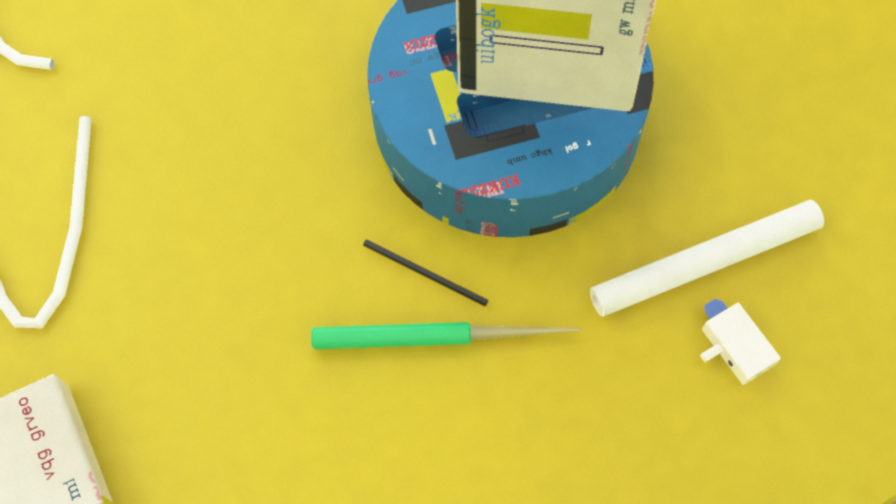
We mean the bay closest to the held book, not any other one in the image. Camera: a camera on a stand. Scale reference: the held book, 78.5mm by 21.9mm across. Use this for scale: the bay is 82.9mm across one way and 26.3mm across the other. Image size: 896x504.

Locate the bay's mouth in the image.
[543, 96]
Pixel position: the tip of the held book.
[547, 83]
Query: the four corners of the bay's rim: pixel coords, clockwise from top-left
[453, 94], [615, 53], [634, 97], [469, 140]
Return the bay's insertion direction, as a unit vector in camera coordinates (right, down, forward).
[0.01, 0.40, 0.92]
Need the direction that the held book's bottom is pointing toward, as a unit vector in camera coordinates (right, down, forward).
[0.02, 0.44, 0.90]
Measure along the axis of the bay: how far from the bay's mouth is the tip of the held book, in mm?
29.9 mm
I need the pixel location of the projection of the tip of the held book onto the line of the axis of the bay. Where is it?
[548, 62]
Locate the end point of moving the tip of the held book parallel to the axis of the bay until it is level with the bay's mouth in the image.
[542, 116]
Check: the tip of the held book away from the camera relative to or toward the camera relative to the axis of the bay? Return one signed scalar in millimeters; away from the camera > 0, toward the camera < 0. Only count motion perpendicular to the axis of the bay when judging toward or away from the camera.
-11.4
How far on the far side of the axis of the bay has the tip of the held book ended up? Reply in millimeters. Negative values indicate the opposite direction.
-11.4
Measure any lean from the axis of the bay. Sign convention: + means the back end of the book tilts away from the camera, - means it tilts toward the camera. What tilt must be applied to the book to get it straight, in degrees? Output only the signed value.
-2
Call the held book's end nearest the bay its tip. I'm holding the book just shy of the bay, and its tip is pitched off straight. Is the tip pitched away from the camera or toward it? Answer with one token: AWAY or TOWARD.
TOWARD
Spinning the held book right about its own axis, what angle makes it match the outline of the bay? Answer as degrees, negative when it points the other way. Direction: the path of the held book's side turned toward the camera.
25
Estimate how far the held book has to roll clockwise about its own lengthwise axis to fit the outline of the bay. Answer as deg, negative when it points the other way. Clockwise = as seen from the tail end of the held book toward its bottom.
-25
